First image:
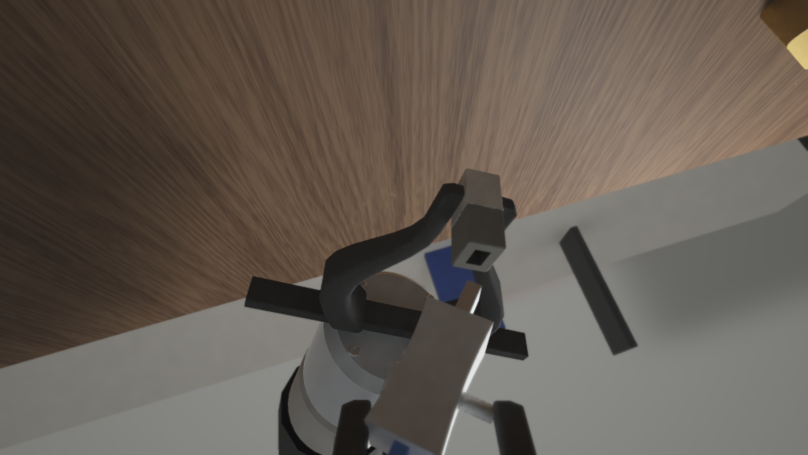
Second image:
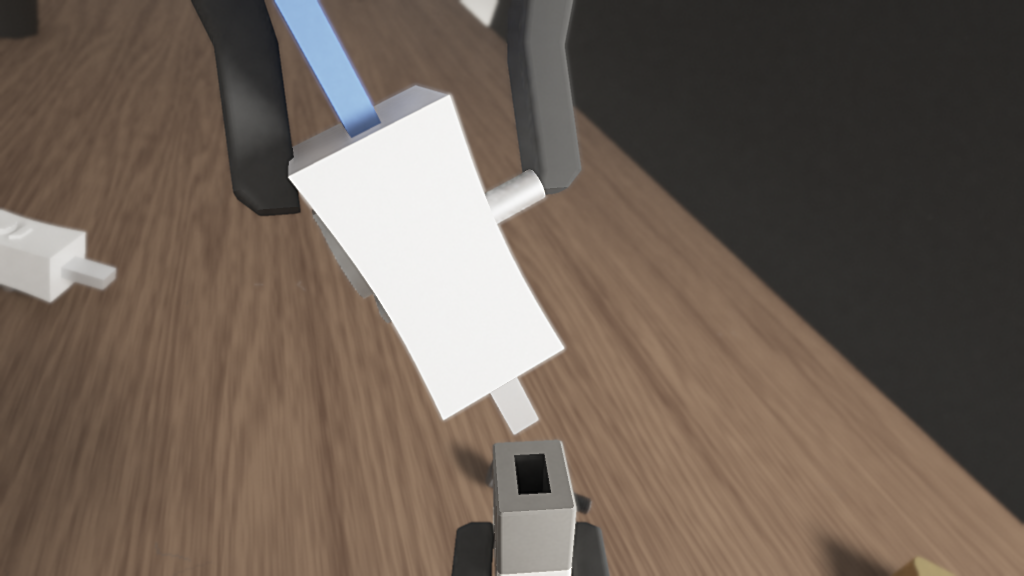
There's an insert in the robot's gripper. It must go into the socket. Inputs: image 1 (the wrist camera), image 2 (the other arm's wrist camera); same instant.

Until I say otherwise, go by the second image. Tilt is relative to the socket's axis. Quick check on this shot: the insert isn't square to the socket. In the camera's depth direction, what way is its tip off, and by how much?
Away from the camera, 3.2°
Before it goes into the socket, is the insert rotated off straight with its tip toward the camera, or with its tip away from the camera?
It's rotated with its tip away from the camera.
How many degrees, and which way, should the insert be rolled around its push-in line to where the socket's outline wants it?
16.3° clockwise.
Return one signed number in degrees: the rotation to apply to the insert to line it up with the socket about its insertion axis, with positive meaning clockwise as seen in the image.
16.3
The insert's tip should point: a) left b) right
a
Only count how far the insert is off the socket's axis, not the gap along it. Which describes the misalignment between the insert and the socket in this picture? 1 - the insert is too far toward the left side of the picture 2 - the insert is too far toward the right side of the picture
1
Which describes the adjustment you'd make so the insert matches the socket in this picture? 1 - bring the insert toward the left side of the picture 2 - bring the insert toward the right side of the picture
2
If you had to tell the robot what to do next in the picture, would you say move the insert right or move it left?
I'd say move it right.
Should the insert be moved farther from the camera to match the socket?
No
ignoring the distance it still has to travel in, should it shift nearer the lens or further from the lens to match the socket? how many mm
nearer the lens, 0.6 mm
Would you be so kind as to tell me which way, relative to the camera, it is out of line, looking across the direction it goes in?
Away from the camera
